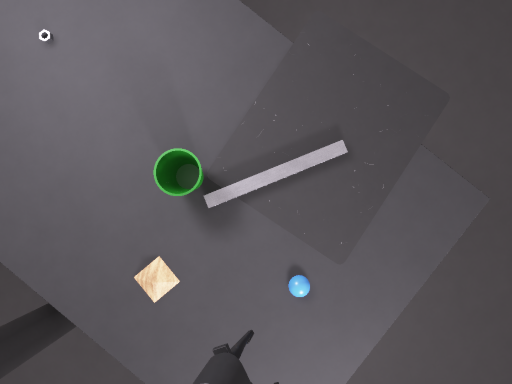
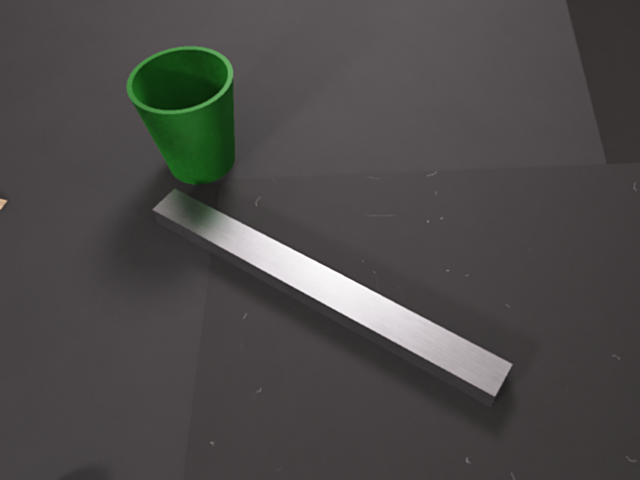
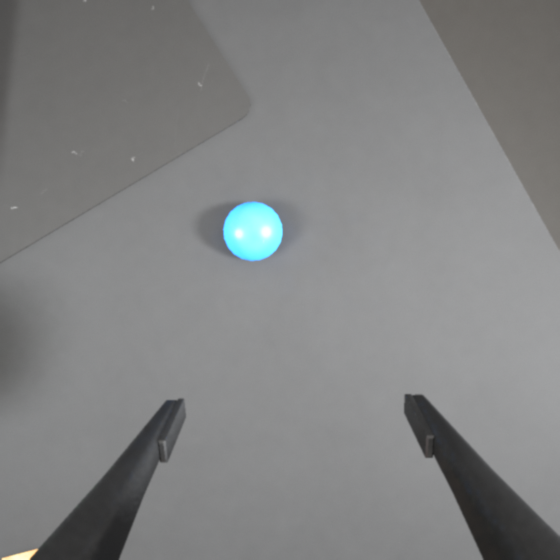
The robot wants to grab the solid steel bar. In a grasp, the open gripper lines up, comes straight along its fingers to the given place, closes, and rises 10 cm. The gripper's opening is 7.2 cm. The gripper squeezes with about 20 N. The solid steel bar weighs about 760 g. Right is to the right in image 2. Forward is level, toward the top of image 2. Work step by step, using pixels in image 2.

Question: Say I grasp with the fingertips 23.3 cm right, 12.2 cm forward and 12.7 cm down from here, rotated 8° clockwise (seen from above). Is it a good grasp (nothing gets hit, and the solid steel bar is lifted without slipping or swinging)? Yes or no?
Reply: Open fingertips: (280, 327) and (347, 254)
Their height above the table: 0.8 cm
Way in: clear.
The fingers overlap it by 0.9 cm from their tips.
Width at the pads: 2.4 cm
Once gripped, the pads press on it head-on.
Weight: about 760 g
Center of mass: (313, 284)
The pads can hold that.
Answer: Yes
